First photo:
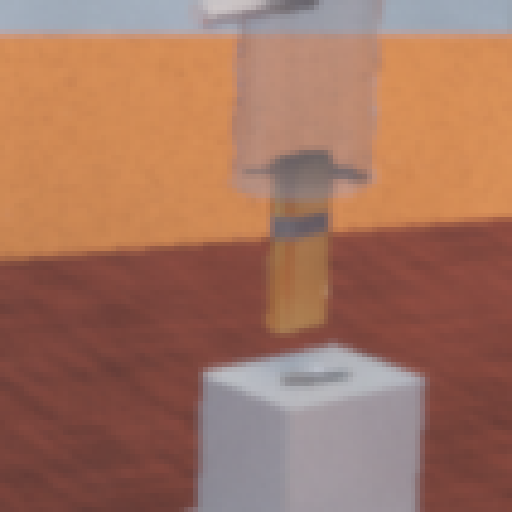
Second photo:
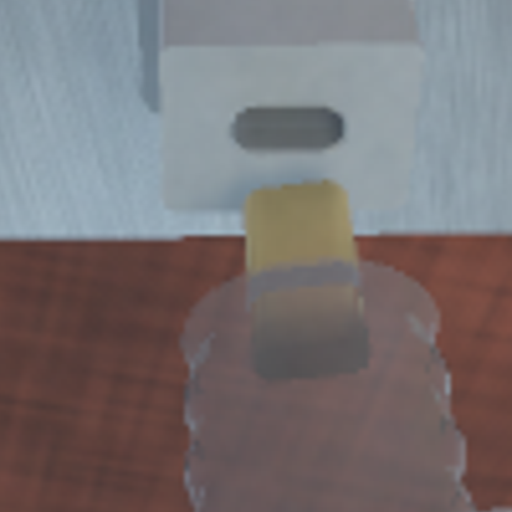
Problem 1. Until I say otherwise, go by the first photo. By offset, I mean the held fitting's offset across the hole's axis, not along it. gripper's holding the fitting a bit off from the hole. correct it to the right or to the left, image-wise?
to the right
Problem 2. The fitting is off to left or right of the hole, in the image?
Left
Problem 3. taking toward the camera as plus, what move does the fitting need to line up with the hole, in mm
+2 mm
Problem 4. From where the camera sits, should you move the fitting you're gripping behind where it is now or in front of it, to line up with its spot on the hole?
In front
